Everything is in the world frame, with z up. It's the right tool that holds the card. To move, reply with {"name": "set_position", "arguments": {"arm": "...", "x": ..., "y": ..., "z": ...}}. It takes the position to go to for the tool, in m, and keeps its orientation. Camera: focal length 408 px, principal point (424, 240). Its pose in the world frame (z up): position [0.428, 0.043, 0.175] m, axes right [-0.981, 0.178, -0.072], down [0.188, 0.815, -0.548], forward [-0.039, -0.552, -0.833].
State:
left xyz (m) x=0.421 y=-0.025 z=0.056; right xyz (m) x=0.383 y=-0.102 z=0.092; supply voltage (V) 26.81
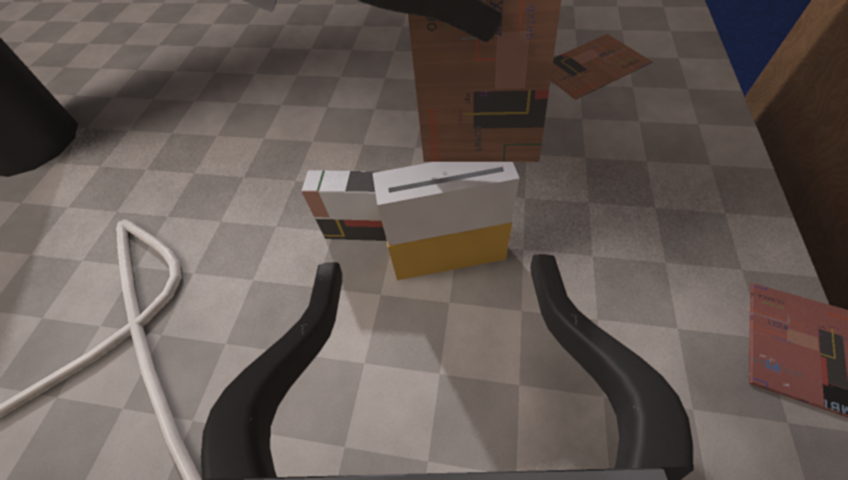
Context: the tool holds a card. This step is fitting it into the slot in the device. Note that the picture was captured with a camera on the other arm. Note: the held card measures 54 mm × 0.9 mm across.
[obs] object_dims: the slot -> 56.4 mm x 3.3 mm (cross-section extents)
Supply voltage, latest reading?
26.81 V
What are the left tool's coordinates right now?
x=0.421 y=-0.025 z=0.056
